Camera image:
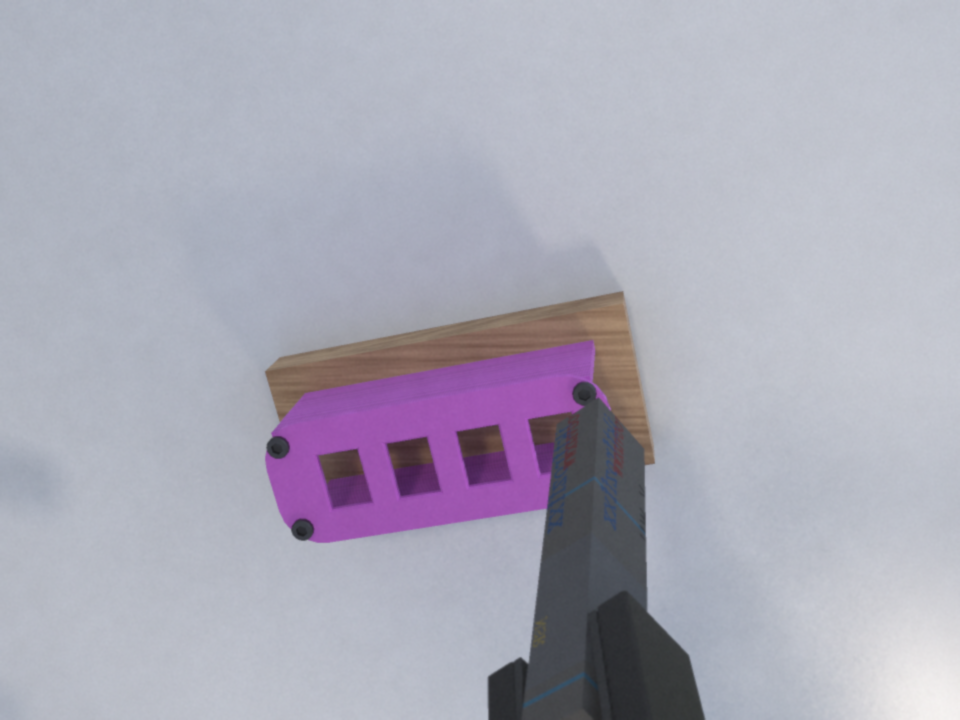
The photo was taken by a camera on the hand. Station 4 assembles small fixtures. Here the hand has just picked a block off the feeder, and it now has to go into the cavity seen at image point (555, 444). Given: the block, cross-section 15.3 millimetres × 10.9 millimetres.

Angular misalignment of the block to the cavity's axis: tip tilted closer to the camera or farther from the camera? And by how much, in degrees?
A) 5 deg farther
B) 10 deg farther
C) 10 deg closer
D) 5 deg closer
C
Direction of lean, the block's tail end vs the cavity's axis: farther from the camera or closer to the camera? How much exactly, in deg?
farther, 10 deg
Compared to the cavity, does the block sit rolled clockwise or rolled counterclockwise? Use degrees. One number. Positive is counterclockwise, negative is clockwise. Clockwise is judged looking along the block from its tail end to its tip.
26
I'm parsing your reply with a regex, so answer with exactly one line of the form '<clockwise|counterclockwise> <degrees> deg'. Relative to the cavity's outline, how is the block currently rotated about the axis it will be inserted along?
counterclockwise 26 deg
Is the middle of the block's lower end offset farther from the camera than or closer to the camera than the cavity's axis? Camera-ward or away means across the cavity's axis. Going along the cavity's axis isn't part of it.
closer
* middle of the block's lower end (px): (600, 436)
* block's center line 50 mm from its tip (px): (592, 596)
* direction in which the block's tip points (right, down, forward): [0.12, -0.46, 0.88]
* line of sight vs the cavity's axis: 22 deg
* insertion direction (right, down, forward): [0.13, -0.30, 0.95]
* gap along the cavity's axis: 54.9 mm
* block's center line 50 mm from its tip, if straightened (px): (594, 549)
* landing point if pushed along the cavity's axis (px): (604, 357)
